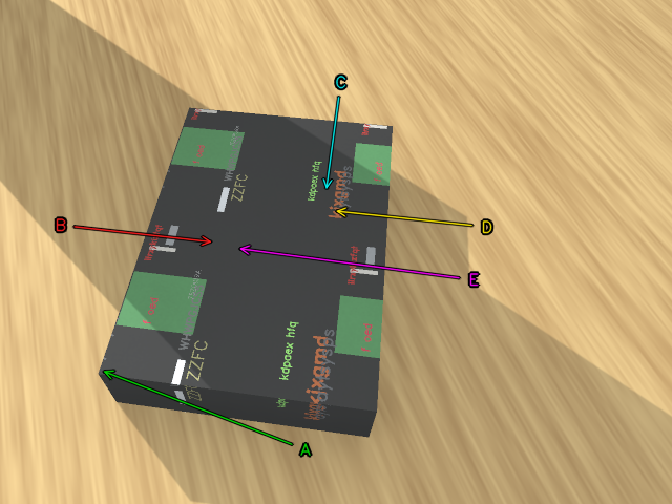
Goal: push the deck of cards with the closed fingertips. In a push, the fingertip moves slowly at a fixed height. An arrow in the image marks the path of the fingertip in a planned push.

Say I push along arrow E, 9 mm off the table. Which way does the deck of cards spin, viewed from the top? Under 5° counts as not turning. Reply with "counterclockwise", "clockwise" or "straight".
straight
